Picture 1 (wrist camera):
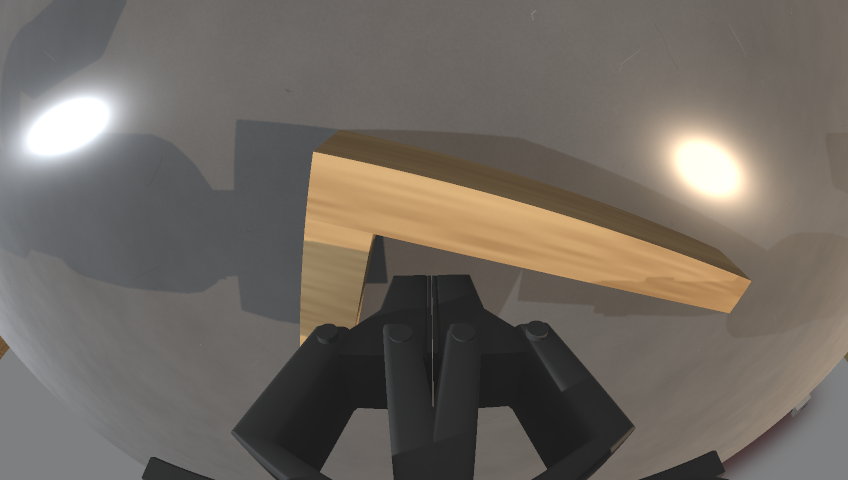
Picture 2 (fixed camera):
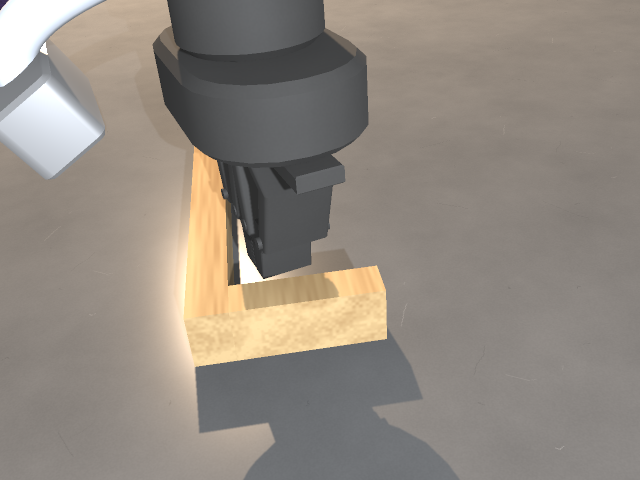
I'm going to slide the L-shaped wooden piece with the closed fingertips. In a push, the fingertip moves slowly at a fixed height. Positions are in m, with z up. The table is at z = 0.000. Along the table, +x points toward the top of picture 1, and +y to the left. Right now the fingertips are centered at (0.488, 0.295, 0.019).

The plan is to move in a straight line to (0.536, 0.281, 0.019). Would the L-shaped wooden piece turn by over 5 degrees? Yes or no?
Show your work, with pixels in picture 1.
The push goes from (431, 305) to (503, 125).
In picture 1, it goes mostly up.
The center of mass is at (525, 253). Projected to the push's height, it's at (532, 268).
The push's line passes left of the center of mass.
Pushing up, left of the center of mass, turns it clockwise.
Answer: Yes

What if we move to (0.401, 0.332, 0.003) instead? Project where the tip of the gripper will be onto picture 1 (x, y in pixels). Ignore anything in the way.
(353, 412)

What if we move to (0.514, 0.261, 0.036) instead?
(599, 256)

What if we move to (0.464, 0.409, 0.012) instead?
(163, 321)

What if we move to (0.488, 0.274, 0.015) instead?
(503, 295)
